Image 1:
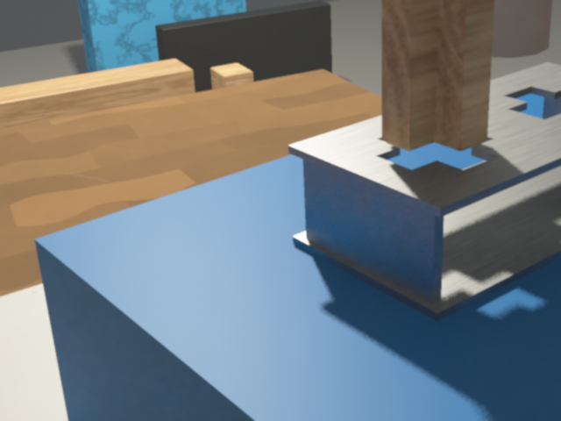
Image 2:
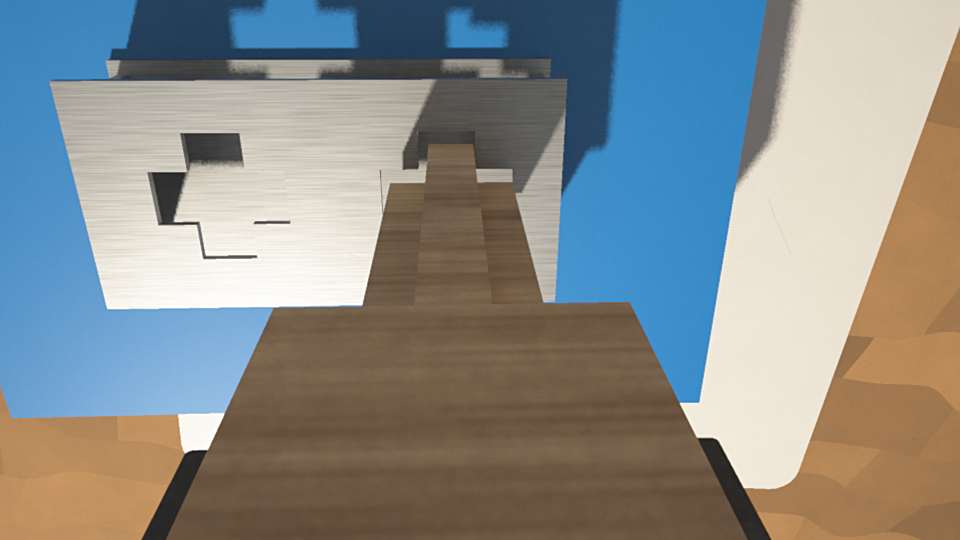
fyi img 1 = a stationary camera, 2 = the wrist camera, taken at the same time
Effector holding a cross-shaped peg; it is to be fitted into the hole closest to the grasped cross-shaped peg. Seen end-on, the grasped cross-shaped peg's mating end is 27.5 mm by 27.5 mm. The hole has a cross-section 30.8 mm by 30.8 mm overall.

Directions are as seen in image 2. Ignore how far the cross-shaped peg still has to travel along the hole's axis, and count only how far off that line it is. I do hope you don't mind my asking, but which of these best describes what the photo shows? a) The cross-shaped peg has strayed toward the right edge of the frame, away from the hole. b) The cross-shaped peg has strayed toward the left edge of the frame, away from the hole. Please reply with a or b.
a
